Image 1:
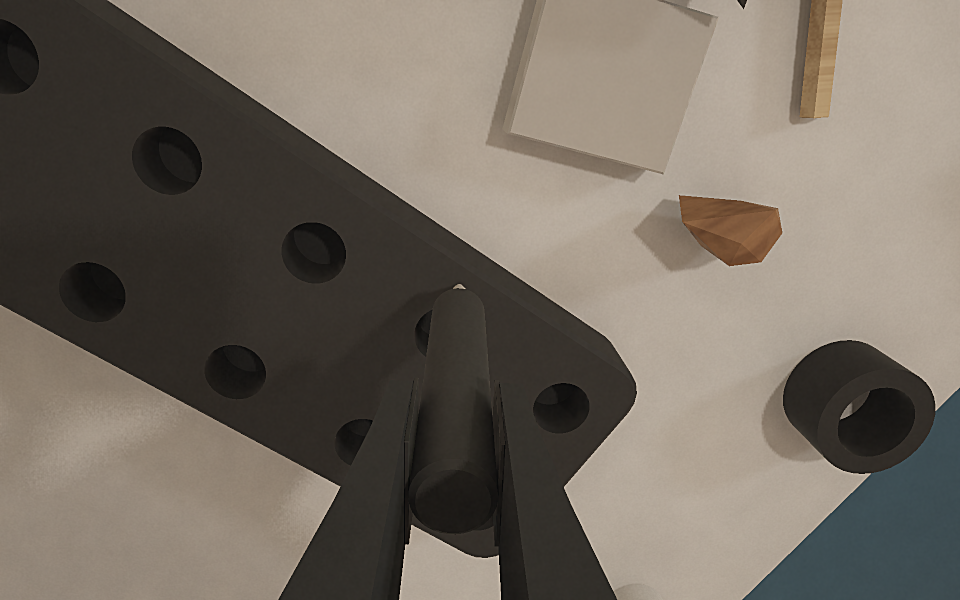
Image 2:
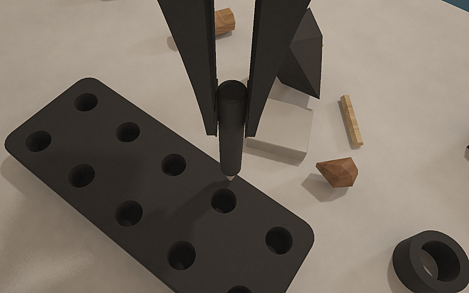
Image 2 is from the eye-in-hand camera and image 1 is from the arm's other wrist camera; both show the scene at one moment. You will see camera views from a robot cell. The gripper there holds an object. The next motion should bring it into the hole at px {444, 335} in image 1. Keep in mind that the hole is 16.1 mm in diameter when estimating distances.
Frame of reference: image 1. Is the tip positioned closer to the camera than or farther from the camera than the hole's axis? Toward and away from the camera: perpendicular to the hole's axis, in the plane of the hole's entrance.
Closer
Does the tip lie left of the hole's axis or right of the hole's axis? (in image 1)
Right
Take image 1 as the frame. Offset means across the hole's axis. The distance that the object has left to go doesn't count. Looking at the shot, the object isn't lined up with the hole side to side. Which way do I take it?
Left
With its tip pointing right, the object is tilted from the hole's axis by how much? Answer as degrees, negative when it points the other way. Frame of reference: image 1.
3
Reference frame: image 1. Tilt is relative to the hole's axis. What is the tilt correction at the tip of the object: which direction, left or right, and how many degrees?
Left, 3°
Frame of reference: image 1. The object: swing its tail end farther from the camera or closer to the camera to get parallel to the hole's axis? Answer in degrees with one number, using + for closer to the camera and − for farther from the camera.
0
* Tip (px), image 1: (459, 287)
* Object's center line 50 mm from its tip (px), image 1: (456, 374)
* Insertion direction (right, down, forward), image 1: [-0.06, -0.34, 0.94]
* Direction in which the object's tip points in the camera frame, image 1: [-0.01, -0.34, 0.94]
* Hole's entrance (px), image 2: (223, 200)
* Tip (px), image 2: (230, 179)
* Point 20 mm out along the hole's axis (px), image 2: (225, 188)
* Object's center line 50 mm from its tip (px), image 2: (231, 138)
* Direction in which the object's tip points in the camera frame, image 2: [-0.01, 0.49, 0.87]
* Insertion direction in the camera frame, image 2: [-0.06, 0.49, 0.87]
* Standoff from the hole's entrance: 1.3 mm
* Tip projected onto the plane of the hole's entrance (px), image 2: (230, 179)
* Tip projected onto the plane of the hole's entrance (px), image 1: (458, 286)
